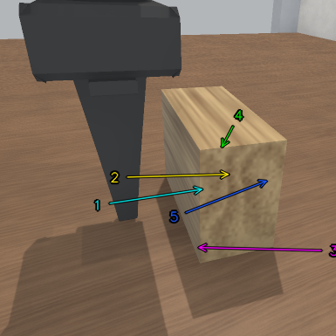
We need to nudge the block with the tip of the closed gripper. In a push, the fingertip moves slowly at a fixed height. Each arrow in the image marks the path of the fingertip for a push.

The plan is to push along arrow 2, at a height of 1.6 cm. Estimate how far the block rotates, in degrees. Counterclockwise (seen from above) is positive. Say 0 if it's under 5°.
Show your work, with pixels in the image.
The push goes from [127, 177] to [228, 174].
In the image, it goes mostly right.
The center of mass is at [212, 161]. Projected to the push's height, it's at [212, 187].
The push's line passes above the center of mass.
Pushing right, above the center of mass, turns it clockwise.
Answer: -41
